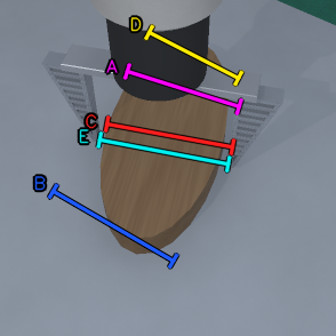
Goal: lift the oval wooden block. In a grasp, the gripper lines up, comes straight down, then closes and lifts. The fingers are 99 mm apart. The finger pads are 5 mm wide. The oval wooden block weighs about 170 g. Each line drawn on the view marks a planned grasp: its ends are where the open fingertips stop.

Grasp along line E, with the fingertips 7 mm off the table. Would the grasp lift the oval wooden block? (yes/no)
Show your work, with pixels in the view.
Open fingertips: (99, 139) and (228, 164)
Way in: clear.
The fingers overlap it by 15 mm from their tips.
Width at the pads: 84 mm
Once gripped, the pads press on it head-on.
Weight: about 170 g
Center of mass: (168, 131), 17 mm horizontally from the middle of where it's gripped
The pads can hold that.
Answer: yes
